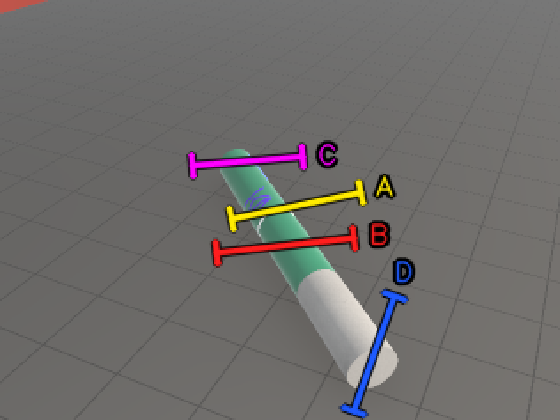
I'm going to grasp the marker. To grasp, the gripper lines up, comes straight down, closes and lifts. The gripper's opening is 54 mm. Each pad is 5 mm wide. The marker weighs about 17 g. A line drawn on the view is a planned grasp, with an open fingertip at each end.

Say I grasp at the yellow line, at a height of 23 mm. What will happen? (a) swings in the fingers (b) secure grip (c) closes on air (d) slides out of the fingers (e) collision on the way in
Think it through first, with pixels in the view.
Open fingertips: [231, 218] and [360, 192]
Way in: clear.
Between the pads: nothing. They close 6 mm short of it.
Answer: c
